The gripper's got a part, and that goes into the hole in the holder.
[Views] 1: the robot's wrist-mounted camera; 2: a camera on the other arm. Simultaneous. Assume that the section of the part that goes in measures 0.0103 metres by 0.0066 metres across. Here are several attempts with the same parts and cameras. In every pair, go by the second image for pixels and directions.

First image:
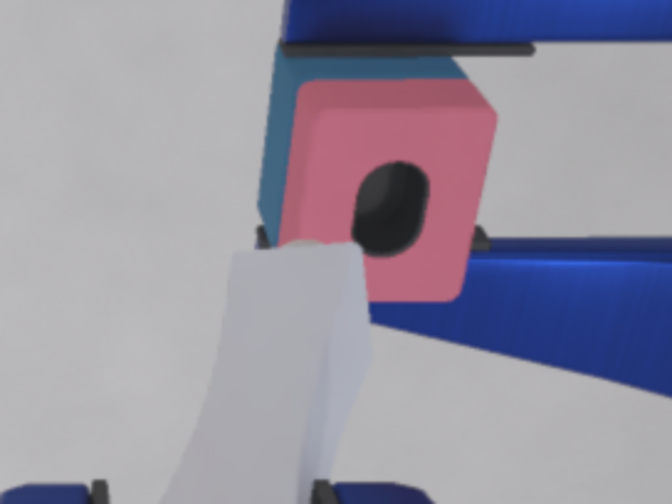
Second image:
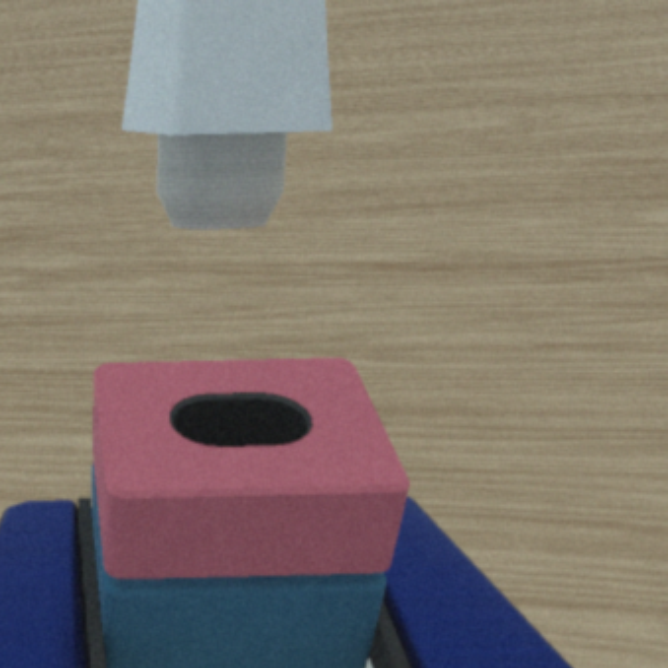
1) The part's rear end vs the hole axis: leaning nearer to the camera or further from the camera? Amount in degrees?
17 degrees further
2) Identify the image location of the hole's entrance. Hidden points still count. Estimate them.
(240, 418)
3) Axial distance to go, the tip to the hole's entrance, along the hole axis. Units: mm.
11.8 mm

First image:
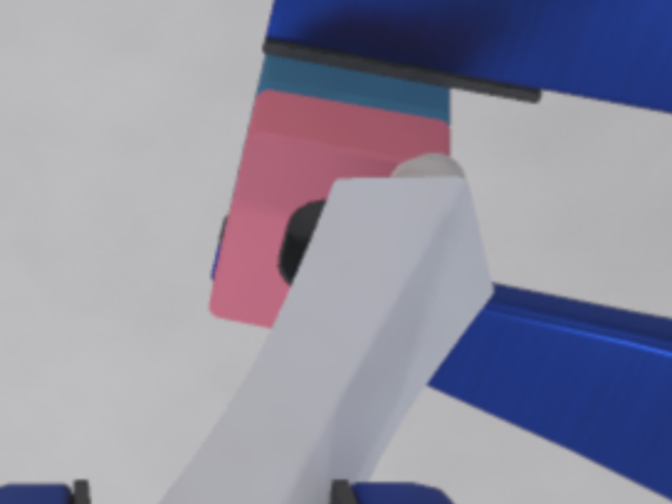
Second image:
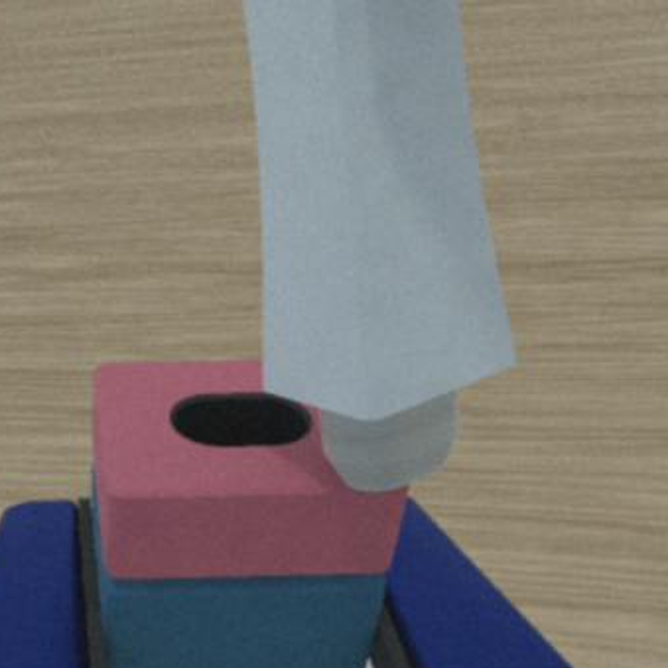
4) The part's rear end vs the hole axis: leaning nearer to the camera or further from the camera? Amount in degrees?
12 degrees further
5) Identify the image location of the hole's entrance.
(240, 418)
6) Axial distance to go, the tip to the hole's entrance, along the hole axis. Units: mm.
1.0 mm

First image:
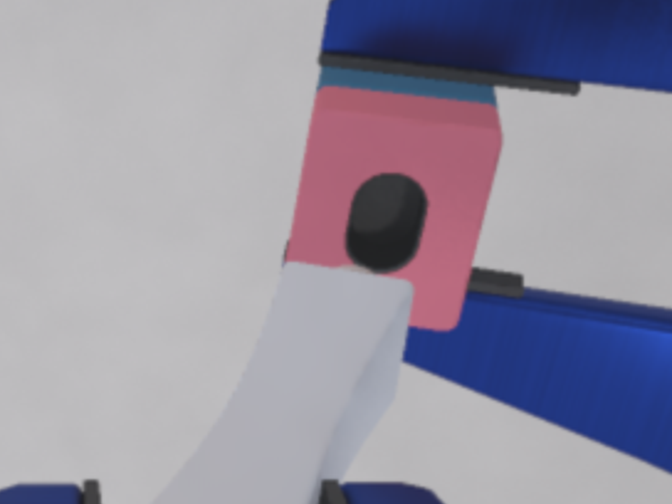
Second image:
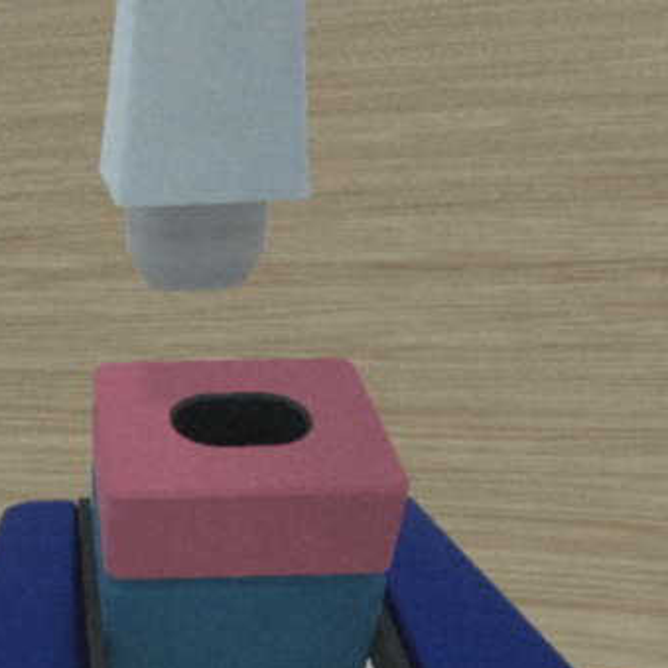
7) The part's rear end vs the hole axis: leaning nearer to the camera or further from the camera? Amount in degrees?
9 degrees further
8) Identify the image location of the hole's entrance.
(240, 418)
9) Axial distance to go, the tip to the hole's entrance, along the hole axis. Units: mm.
11.2 mm

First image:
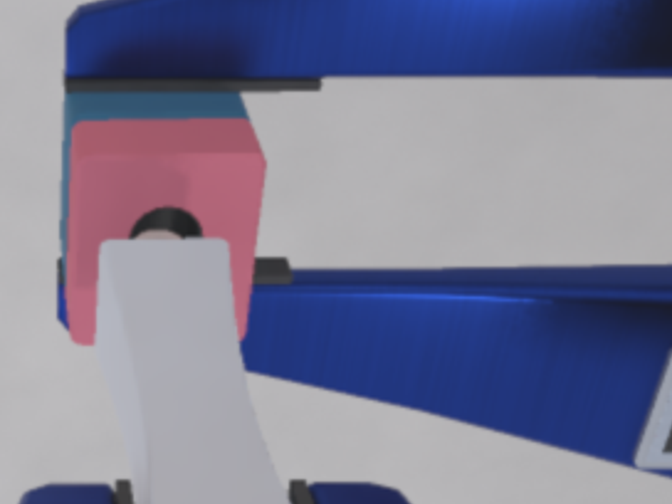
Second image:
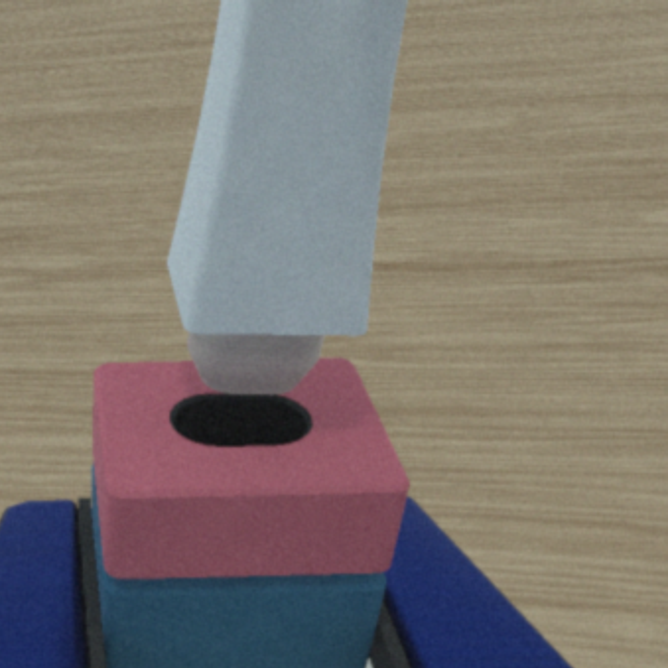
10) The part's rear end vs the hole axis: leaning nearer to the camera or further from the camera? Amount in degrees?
1 degree further
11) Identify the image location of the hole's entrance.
(240, 418)
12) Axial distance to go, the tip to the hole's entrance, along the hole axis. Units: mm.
2.8 mm

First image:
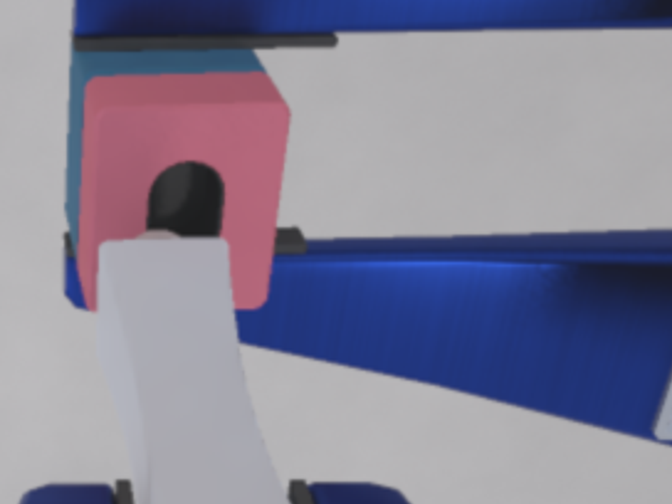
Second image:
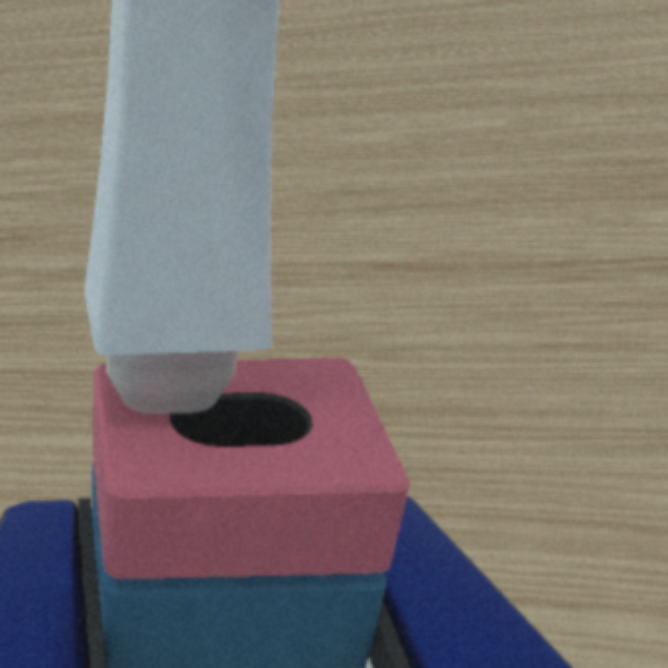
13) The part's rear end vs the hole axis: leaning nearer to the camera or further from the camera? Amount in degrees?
3 degrees further
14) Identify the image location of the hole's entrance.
(240, 418)
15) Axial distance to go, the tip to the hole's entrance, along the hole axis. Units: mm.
0.3 mm
